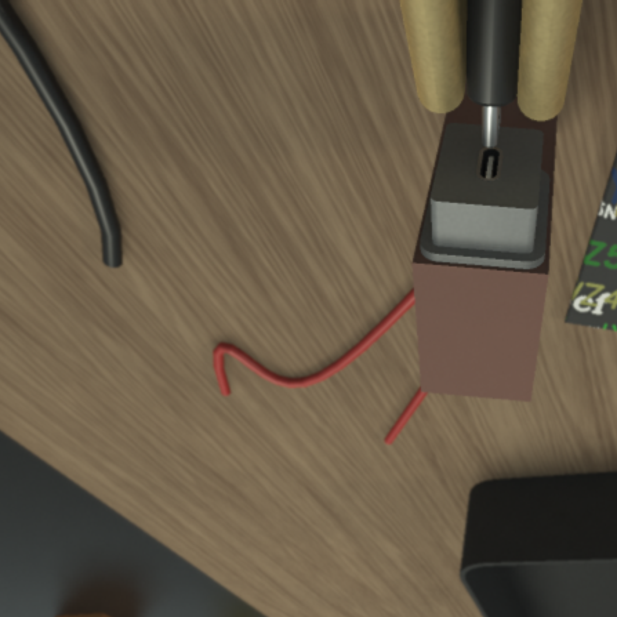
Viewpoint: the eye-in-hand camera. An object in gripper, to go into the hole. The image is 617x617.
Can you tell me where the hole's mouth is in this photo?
[489, 163]
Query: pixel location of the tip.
[490, 134]
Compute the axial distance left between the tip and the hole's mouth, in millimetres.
3.0
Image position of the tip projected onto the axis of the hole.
[490, 145]
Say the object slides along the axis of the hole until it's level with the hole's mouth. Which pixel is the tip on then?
[490, 152]
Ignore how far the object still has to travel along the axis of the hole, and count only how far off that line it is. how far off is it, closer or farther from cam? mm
farther, 3.1 mm
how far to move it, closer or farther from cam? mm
closer, 3.1 mm
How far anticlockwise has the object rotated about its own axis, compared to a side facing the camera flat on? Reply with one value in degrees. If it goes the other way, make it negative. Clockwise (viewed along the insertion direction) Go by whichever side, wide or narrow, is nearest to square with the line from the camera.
-3
